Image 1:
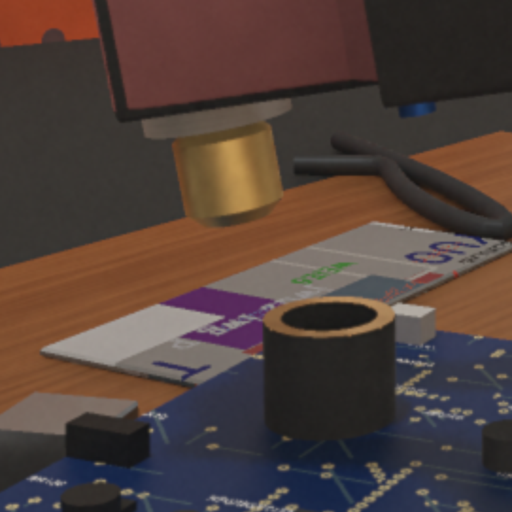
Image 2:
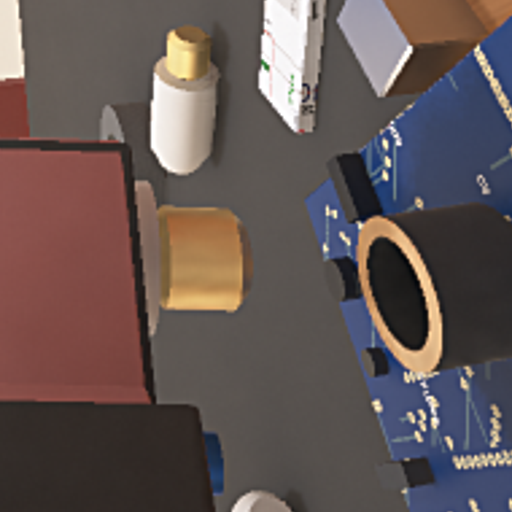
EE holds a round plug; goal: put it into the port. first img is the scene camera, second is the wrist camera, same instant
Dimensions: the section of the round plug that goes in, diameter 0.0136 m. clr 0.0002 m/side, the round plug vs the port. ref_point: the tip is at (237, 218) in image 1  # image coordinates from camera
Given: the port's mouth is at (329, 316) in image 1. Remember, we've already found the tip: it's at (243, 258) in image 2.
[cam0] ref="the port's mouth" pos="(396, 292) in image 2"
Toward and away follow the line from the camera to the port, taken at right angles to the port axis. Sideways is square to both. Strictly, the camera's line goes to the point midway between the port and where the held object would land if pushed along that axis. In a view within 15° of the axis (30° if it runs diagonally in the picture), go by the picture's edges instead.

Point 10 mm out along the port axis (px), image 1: (328, 249)
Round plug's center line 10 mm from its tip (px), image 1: (224, 148)
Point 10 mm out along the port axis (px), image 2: (327, 303)
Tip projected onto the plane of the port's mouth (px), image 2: (344, 243)
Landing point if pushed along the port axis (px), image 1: (239, 328)
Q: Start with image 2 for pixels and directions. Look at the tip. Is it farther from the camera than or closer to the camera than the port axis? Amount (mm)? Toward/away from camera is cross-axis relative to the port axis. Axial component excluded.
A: 11 mm farther
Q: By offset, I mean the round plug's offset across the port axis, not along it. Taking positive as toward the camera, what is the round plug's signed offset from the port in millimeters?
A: -11 mm
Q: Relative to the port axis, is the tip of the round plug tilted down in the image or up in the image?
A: Down
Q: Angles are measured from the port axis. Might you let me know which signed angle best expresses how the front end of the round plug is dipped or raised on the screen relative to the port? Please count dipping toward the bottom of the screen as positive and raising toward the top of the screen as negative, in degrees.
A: +9°
